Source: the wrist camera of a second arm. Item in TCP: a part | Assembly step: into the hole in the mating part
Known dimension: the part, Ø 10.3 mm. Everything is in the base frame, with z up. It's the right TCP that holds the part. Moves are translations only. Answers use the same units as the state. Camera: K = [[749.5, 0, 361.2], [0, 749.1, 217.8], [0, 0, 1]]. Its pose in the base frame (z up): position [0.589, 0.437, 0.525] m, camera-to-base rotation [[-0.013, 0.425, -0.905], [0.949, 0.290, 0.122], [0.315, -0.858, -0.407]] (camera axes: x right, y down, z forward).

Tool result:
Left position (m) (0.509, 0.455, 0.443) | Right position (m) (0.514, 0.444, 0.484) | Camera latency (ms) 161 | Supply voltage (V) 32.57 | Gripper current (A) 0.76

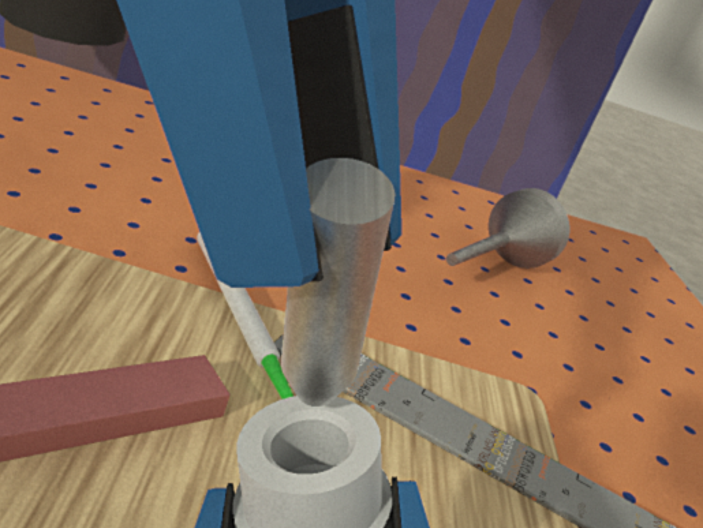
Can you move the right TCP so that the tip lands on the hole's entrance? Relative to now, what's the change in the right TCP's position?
(0.005, 0.001, -0.004)
